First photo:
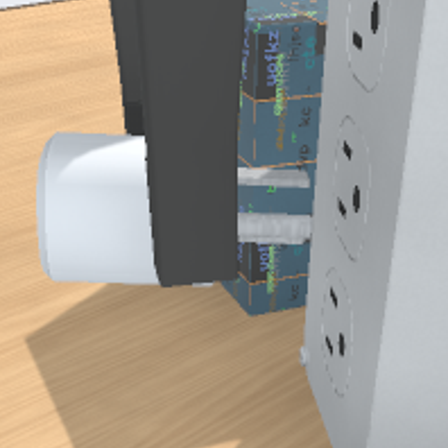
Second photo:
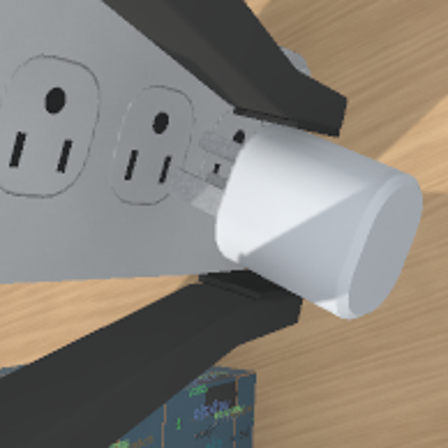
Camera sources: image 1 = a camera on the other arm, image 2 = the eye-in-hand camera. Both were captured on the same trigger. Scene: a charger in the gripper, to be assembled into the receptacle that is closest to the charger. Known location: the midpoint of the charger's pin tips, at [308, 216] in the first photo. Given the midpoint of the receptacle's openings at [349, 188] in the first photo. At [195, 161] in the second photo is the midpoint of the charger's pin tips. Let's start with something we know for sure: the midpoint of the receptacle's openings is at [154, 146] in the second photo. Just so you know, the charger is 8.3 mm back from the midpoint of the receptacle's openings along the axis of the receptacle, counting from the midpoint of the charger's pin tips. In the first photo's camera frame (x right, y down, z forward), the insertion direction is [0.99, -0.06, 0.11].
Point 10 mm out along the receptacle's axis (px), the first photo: [303, 190]
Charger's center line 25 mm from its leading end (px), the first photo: [190, 212]
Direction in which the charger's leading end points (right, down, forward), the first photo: [1.00, 0.02, 0.08]
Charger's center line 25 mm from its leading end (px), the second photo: [276, 199]
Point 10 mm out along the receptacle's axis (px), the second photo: [187, 158]
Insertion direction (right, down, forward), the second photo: [-0.85, -0.31, 0.42]
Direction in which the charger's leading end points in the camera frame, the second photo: [-0.81, -0.38, 0.45]
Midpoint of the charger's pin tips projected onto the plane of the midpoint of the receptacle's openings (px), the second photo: [169, 152]
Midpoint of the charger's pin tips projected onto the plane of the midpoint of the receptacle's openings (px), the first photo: [346, 215]
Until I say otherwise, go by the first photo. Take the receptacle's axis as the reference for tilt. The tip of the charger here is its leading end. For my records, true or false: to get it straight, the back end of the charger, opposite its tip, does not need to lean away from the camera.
True
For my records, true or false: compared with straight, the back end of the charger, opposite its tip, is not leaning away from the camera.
False
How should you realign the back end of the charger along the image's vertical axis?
Tilt it down
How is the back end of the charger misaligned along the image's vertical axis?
Tilted up
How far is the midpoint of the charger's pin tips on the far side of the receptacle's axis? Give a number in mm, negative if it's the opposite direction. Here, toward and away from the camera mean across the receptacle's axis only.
+2.9
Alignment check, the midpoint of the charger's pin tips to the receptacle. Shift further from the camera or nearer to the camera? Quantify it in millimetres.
2.9 mm nearer
